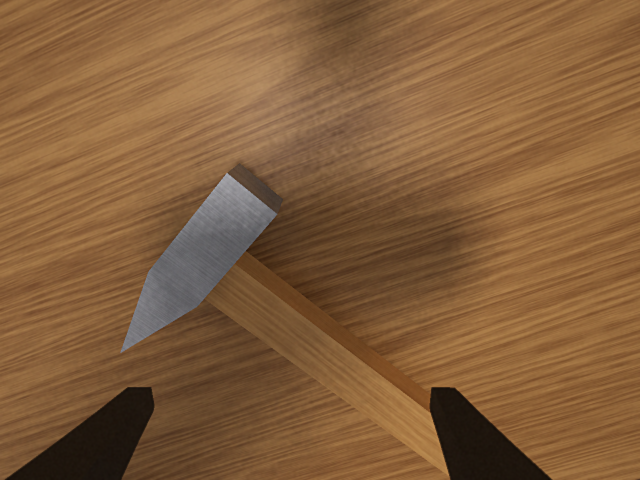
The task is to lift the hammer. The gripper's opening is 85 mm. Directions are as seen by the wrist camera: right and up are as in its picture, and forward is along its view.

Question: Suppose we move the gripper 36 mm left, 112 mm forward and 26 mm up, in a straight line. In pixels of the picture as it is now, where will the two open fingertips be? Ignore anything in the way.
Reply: (169, 277) and (315, 277)

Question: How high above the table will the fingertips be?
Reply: 2 mm

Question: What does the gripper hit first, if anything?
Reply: The hammer
